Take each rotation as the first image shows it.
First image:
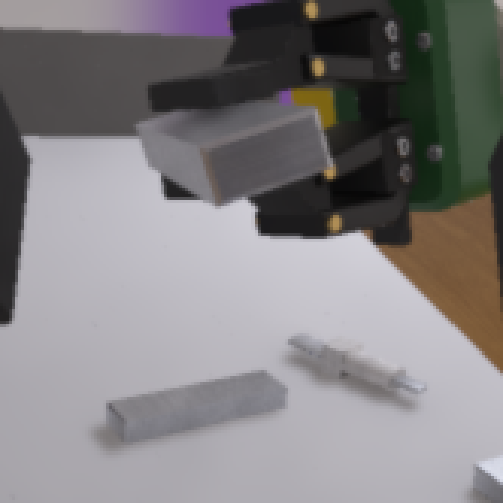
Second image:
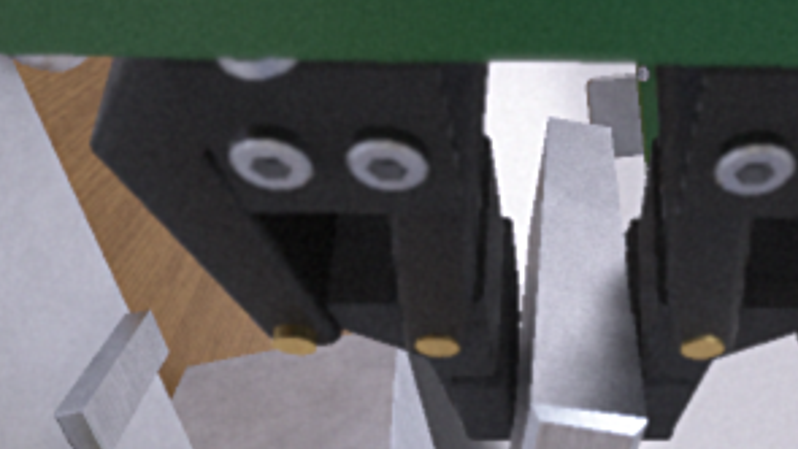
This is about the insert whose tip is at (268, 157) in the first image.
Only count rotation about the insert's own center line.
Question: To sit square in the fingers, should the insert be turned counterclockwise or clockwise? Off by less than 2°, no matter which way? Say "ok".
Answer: Clockwise
